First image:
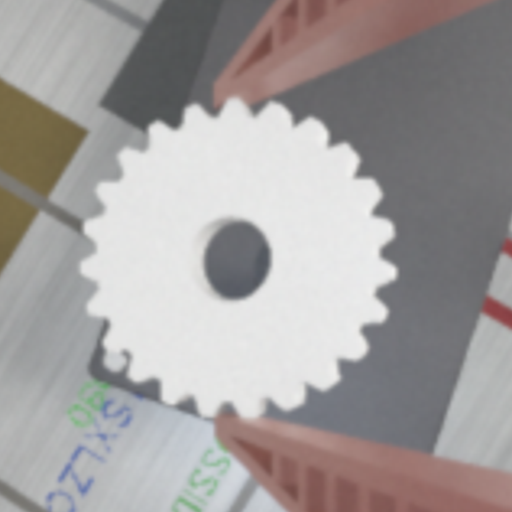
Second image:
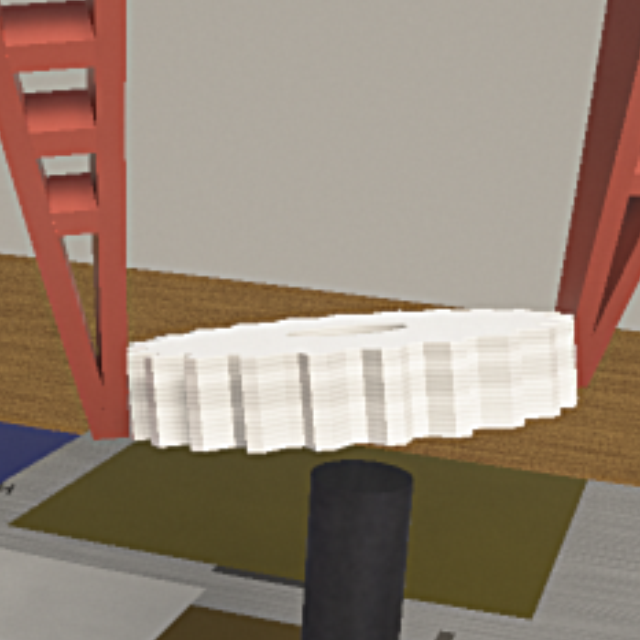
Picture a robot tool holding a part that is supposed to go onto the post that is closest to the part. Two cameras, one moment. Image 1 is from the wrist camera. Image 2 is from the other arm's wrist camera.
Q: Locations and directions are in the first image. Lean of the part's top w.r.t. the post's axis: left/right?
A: left
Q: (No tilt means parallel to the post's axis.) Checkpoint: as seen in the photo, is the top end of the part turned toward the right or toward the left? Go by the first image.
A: left
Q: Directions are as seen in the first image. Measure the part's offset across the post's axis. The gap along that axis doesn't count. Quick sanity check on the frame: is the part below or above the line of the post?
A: Above
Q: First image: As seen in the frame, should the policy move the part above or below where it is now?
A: Below
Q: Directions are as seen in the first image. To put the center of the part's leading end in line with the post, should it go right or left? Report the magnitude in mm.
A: 7.6 mm right
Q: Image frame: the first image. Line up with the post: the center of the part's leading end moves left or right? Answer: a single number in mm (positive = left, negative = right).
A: -7.6
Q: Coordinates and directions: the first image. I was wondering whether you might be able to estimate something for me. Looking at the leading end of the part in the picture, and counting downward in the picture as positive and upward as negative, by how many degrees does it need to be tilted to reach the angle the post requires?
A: +6°
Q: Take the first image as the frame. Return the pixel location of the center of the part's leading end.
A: (241, 261)
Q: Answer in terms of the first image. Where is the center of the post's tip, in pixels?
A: (286, 269)
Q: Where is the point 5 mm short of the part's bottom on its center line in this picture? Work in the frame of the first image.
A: (235, 260)
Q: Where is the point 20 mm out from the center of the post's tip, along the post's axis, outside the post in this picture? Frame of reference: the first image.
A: (287, 251)
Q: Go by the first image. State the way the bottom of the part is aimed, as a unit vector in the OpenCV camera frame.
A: [0.26, 0.00, 0.97]
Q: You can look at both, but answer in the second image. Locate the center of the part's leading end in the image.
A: (352, 411)
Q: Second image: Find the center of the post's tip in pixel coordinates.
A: (362, 475)
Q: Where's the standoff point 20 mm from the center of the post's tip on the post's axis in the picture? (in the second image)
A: (375, 298)
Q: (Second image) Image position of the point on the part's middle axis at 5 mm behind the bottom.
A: (349, 368)
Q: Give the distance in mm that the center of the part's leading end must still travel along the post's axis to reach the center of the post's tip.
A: 5.2 mm
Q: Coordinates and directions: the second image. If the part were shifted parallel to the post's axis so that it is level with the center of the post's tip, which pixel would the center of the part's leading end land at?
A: (349, 454)
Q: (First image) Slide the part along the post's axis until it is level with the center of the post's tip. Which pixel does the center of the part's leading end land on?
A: (242, 265)
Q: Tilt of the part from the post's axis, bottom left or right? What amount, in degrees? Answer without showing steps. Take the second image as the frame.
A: 8° right
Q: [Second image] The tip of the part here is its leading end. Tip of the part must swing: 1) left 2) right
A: 1
